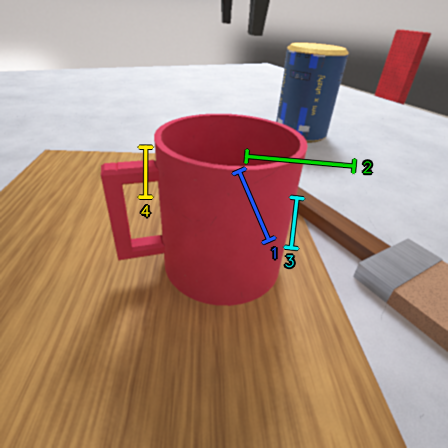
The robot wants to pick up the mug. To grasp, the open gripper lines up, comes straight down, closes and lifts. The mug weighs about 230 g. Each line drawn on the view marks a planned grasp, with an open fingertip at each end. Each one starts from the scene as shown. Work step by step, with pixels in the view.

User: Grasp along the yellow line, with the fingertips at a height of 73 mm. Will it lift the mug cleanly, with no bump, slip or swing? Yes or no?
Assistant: Open fingertips: [145, 147] and [145, 197]
Way in: clear.
The fingers overlap it by 5 mm from their tips.
Width at the pads: 11 mm
Once gripped, the pads press on it head-on.
Weight: about 230 g
Center of mass: [216, 216], 40 mm horizontally from the middle of where it's gripped
The pads can hold that.
Answer: Yes

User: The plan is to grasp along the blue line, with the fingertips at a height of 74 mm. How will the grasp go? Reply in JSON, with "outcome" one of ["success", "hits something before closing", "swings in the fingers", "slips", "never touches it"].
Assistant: Open fingertips: [239, 171] and [268, 240]
Way in: clear.
The fingers overlap it by 16 mm from their tips.
Width at the pads: 3 mm
Once gripped, the pads press on it head-on.
Weight: about 230 g
Center of mass: [216, 216], 39 mm horizontally from the middle of where it's gripped
The pads can hold that.
Answer: {"outcome": "success"}
